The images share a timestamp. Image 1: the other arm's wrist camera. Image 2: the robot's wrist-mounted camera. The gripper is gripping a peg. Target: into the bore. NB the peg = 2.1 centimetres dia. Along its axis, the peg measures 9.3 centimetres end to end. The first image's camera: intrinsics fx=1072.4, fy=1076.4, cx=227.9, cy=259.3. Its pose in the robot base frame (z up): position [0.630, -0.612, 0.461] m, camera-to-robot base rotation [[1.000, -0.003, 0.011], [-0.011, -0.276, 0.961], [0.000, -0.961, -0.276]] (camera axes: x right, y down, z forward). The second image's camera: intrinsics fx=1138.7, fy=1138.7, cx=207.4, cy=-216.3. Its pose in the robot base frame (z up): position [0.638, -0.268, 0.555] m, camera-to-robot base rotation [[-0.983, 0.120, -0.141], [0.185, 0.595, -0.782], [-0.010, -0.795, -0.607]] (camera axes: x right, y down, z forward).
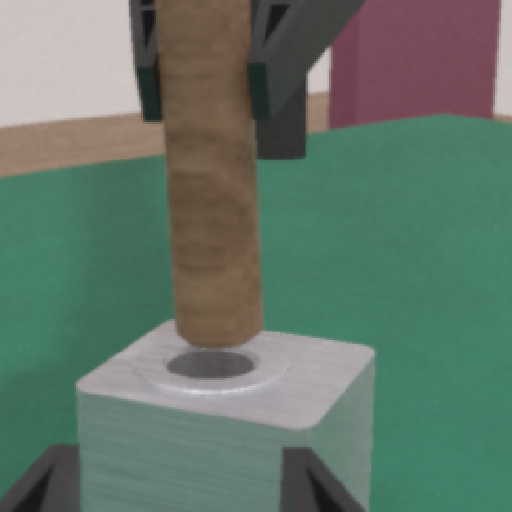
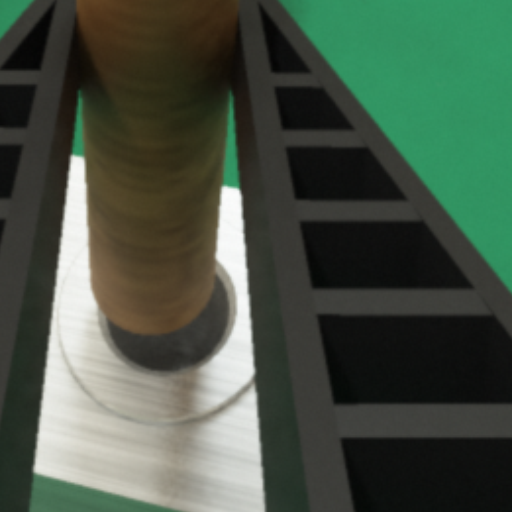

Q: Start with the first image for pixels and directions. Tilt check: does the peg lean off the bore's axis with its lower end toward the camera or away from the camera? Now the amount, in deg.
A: toward, 1 deg
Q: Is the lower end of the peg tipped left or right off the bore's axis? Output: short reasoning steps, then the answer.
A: Lower end at (219, 336)
50 mm back along its center line: (209, 128)
If it were straight, that would be at (219, 129)
The difference has a component of 10.3 px left
At about 4.38 px/mm, that's 10.3 / 4.38 = 2.4 mm
Its top leans asin(2.4 / 50) = 3° that way, so its lower end points right
=> right
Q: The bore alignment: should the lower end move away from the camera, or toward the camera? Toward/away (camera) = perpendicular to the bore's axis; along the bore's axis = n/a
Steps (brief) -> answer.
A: The first image: lower end at (219, 336), bore at (211, 360)
The second image: lower end at (152, 278), bore at (167, 304)
Let g be the gap along the axis, d the offset away from the first image's camera, and s the offset to the right in the first image
s ≈ 2.2 mm
In the first image it looks 5.7 mm out along the axis: 0.93 g + 0.36 d = 5.7
In the second image it looks 4.2 mm out along the axis: 0.47 g - 0.88 d - 0.09 s = 4.2
Solving: g = 6.7 mm, d = -1.4 mm
=> away
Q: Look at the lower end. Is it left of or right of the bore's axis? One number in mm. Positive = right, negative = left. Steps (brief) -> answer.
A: Lower end at (219, 336), bore at (211, 360)
Gap along the axis ≈ 6.7 mm
Pushed straight in, it lands at (220, 362)
Its miss has a component of 8.9 px right
Scale that way ≈ 4.12 px/mm
Offset = 8.9 / 4.12 = 2.2 mm
=> 2.2
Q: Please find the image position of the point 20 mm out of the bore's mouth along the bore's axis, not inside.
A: (210, 281)
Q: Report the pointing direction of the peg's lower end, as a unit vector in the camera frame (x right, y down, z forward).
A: [0.05, 0.97, 0.25]
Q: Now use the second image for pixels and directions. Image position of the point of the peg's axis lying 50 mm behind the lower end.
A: (155, 94)
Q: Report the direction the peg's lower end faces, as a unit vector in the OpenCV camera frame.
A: [-0.04, 0.79, 0.62]
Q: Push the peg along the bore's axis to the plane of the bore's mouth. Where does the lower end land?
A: (153, 299)
